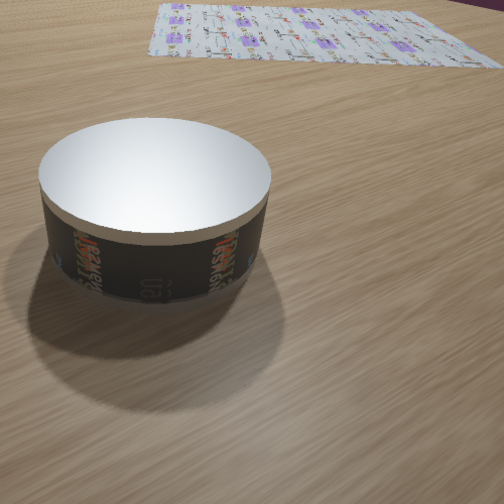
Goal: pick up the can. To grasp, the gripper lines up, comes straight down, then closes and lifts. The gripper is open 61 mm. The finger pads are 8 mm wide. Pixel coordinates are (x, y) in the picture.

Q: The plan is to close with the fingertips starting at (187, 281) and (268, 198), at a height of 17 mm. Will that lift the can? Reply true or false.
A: false
